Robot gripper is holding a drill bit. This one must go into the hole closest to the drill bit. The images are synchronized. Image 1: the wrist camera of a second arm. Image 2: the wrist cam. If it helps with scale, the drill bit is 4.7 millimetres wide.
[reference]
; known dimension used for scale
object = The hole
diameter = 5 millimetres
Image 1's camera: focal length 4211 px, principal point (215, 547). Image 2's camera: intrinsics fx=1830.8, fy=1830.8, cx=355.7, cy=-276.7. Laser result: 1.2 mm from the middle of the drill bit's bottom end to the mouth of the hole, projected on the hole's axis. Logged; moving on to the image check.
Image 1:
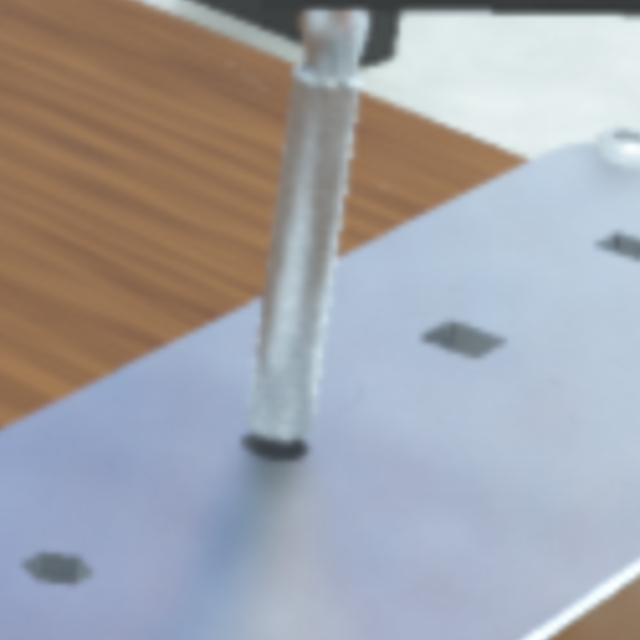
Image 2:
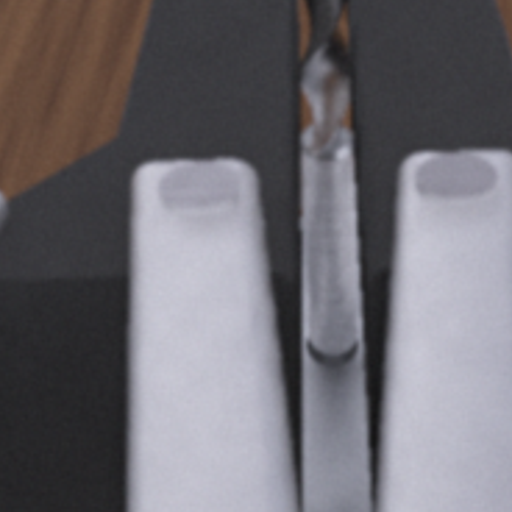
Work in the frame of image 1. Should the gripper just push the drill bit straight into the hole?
Yes. It's lined up and straight, so guide it straight in.
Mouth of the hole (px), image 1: (275, 445)
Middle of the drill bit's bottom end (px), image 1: (277, 430)
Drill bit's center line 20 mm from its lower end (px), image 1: (313, 172)
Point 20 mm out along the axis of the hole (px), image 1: (311, 188)
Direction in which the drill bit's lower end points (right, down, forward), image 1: [-0.12, 0.89, 0.44]
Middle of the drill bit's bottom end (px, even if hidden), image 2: (333, 336)
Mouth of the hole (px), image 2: (332, 344)
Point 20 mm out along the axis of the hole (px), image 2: (328, 205)
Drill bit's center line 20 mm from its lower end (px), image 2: (328, 196)
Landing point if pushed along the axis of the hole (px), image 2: (333, 343)
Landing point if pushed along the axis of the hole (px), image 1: (275, 445)
